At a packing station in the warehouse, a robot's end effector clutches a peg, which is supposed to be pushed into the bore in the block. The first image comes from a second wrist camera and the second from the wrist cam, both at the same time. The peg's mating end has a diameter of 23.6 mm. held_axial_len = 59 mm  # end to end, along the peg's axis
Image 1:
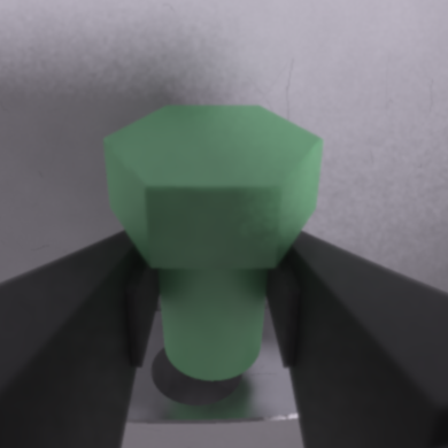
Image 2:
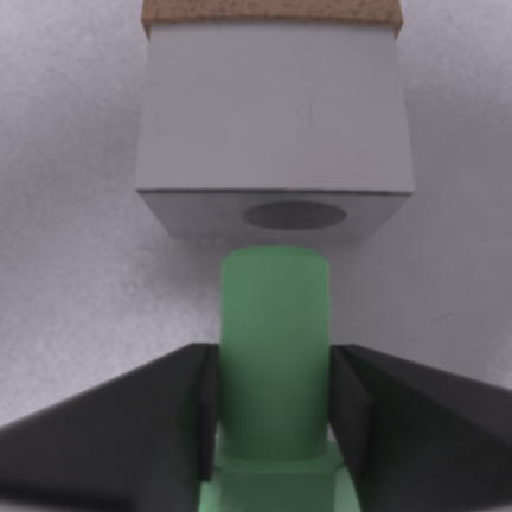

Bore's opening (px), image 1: (196, 369)
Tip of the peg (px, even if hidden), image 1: (212, 348)
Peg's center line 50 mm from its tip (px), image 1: (213, 180)
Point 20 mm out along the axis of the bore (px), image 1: (195, 320)
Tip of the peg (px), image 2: (275, 255)
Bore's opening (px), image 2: (294, 217)
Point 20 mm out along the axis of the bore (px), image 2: (294, 306)
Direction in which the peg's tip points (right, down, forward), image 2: [0.02, -0.98, 0.19]
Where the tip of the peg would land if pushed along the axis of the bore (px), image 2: (275, 217)
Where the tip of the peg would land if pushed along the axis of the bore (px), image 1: (212, 368)

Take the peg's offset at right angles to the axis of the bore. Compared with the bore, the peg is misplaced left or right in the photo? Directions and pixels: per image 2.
Left

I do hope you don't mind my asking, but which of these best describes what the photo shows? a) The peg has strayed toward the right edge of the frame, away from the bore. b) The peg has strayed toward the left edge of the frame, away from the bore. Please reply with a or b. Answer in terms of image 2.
b
